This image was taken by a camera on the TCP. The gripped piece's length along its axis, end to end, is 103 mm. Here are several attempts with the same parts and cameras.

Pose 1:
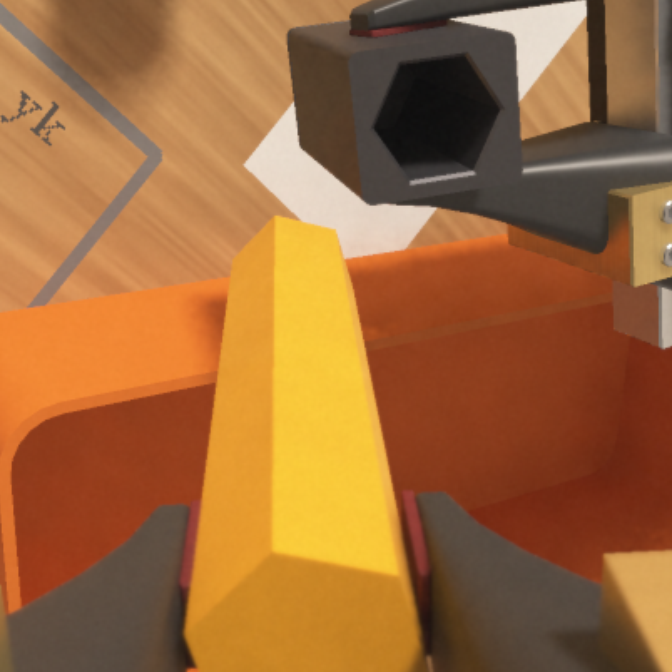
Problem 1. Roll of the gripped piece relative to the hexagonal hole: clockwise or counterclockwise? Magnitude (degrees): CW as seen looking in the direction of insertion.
20° clockwise
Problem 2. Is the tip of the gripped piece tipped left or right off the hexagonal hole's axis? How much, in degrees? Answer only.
10° right
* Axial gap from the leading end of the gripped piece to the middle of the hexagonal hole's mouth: 2.2 mm

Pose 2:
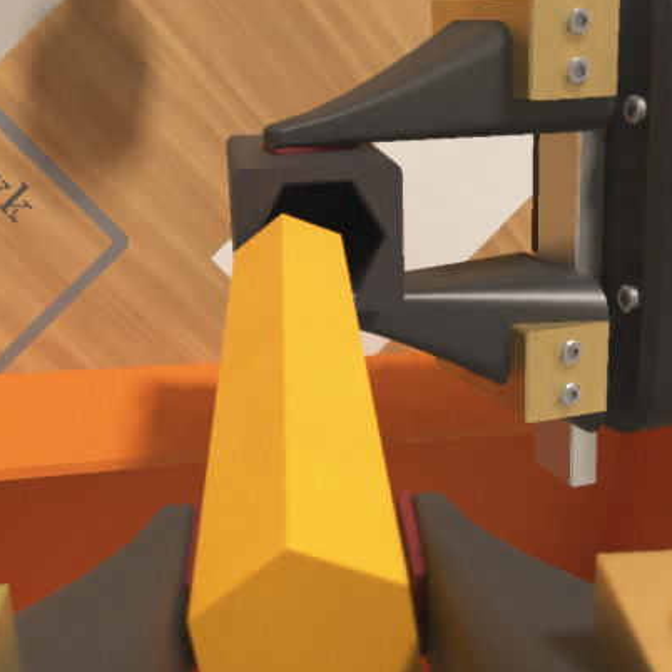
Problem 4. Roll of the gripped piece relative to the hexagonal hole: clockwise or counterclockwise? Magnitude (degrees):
23° clockwise
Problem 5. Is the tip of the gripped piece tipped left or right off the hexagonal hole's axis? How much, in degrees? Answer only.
3° right
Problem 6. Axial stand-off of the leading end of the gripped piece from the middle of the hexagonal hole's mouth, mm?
Can't tell exactly when looking along the axis: probably 0 to 7 mm. A look from the side would settle it.

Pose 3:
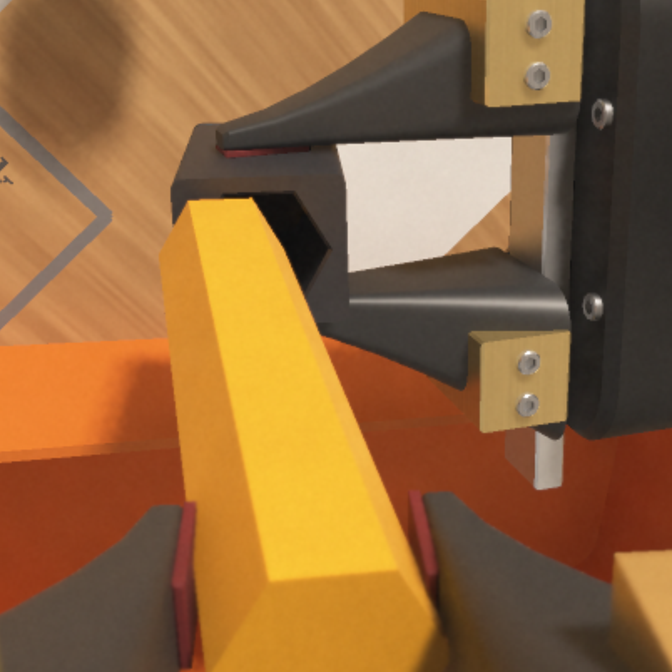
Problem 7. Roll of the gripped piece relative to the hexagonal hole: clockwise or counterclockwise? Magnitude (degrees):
2° clockwise
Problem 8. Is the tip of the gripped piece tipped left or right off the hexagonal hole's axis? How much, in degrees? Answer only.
8° left
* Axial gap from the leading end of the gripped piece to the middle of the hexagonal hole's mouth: 1.4 mm

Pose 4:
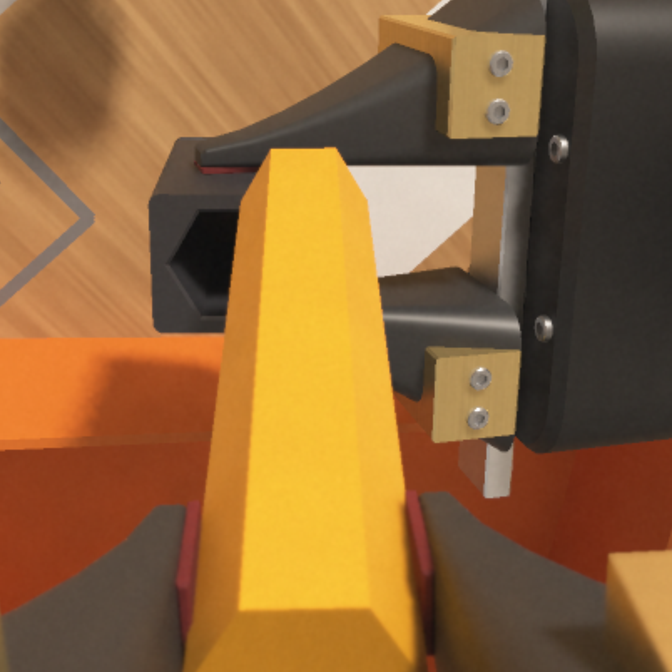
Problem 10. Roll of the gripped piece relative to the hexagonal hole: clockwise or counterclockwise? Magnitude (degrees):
1° counterclockwise
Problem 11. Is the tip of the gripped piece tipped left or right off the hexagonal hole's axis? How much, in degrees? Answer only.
1° right
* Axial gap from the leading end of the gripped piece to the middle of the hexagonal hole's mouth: 13.0 mm

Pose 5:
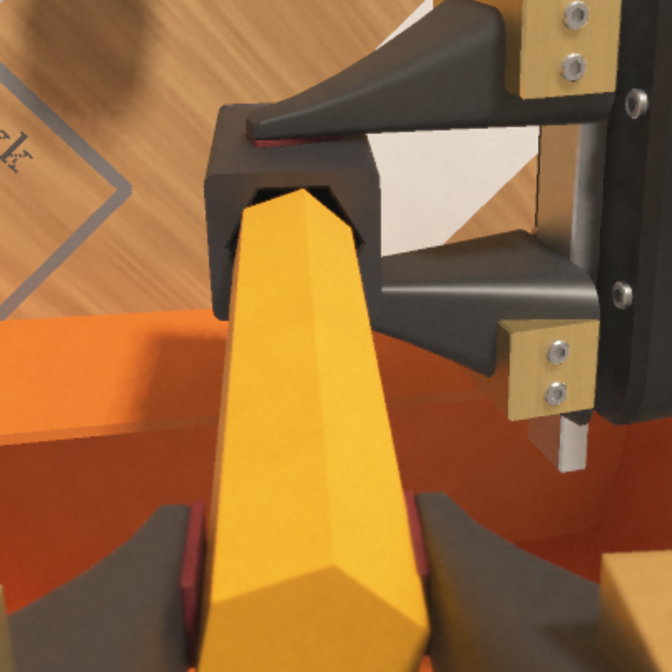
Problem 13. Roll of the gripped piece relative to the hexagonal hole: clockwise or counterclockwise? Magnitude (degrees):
17° counterclockwise
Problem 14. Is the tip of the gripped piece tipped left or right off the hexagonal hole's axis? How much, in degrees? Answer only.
0°
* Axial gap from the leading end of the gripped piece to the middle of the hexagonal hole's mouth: 0.1 mm

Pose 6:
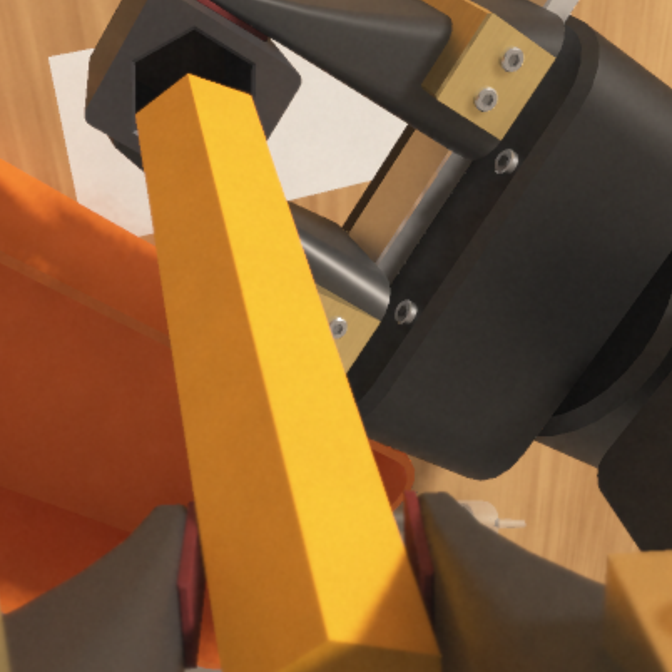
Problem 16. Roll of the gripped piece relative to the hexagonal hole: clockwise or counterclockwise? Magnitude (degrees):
10° counterclockwise
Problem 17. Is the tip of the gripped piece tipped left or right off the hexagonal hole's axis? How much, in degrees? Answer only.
2° left
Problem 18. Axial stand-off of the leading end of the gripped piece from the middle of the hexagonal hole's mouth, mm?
Can't tell exactly when looking along the axis: probably 0 to 19 mm. A look from the side would settle it.

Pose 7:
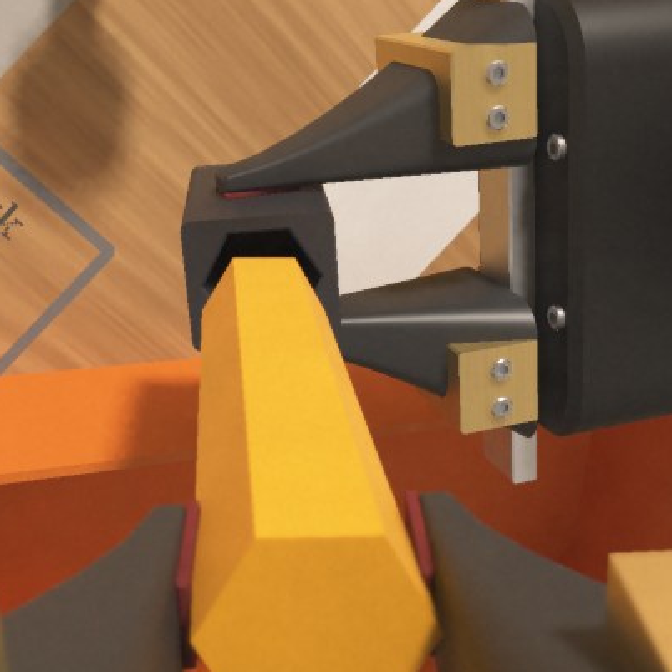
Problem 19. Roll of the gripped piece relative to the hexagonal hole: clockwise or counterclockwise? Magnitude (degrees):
5° clockwise
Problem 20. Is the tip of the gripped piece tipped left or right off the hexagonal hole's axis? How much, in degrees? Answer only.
1° left
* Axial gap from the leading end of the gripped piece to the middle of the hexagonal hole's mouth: 23.2 mm

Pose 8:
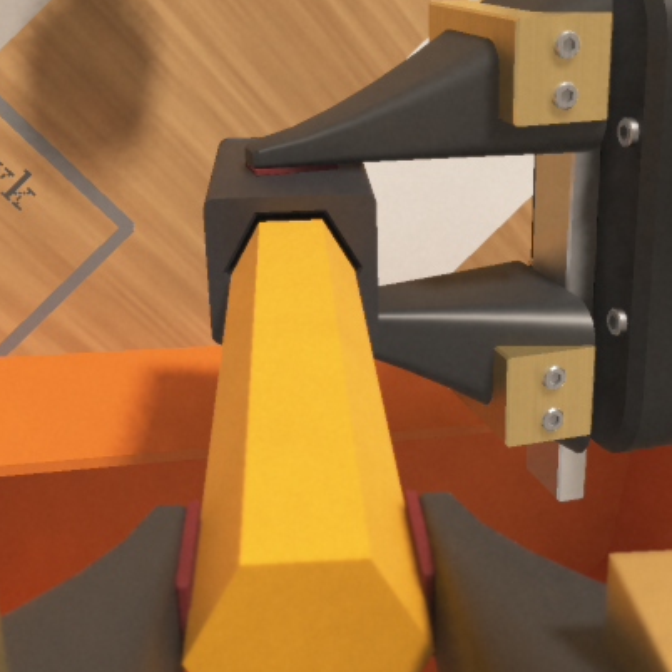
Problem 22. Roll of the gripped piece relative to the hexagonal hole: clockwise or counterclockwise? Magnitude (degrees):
0°
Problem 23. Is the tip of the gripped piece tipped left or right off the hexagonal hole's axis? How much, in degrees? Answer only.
0°
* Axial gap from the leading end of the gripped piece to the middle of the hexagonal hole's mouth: 1.3 mm
